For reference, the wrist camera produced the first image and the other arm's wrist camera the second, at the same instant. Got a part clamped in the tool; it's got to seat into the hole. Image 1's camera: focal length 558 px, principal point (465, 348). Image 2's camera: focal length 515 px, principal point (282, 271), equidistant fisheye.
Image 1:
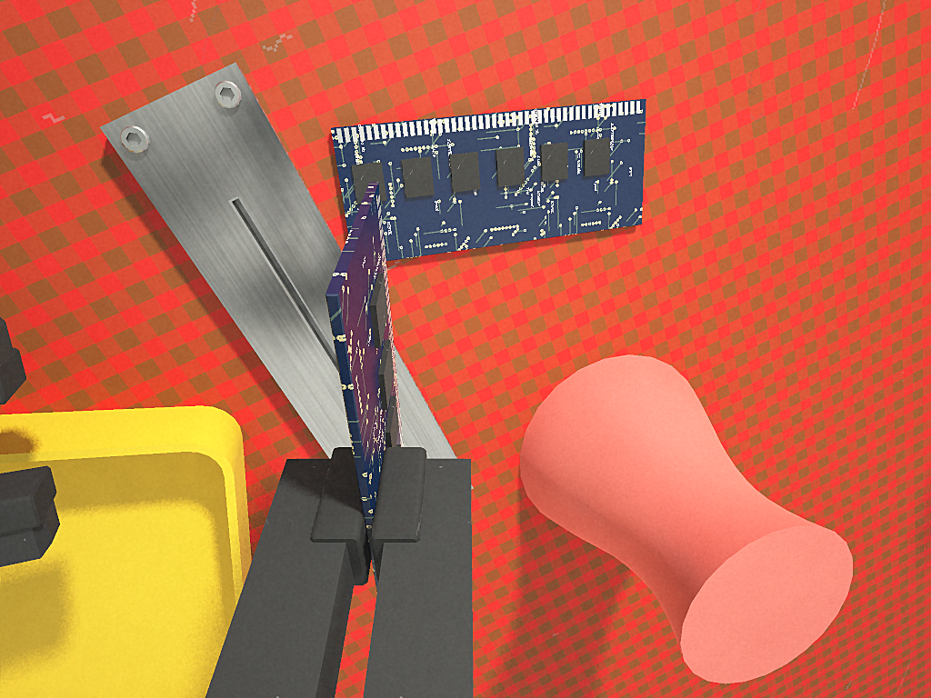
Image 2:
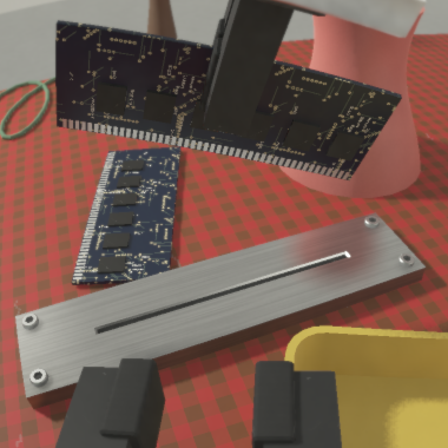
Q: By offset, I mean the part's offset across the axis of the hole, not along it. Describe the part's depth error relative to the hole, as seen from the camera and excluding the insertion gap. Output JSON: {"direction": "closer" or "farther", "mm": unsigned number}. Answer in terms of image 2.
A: {"direction": "farther", "mm": 14.6}
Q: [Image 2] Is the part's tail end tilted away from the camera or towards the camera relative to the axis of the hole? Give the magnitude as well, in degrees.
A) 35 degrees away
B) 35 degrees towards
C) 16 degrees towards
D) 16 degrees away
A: C
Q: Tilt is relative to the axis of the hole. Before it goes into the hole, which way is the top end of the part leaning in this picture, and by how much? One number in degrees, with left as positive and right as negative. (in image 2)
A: -13°
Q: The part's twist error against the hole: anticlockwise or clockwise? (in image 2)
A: The twist error is clockwise.
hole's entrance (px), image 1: (326, 347)
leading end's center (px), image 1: (394, 389)
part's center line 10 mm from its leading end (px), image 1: (389, 420)
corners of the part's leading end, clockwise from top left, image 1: (370, 195), (379, 195), (410, 515), (404, 515)
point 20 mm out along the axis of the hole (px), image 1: (328, 373)
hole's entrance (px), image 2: (229, 290)
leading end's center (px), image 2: (206, 150)
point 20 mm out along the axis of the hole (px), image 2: (226, 247)
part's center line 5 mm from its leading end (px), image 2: (210, 139)
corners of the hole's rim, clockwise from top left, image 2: (101, 326), (341, 254), (343, 257), (103, 331)
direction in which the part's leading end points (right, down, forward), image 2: [-0.30, 0.49, 0.82]
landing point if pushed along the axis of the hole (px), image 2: (214, 262)
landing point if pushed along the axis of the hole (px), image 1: (372, 323)
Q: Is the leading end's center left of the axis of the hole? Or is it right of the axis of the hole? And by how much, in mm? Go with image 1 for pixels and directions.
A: 14.6 mm right
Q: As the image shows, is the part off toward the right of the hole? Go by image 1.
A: Yes
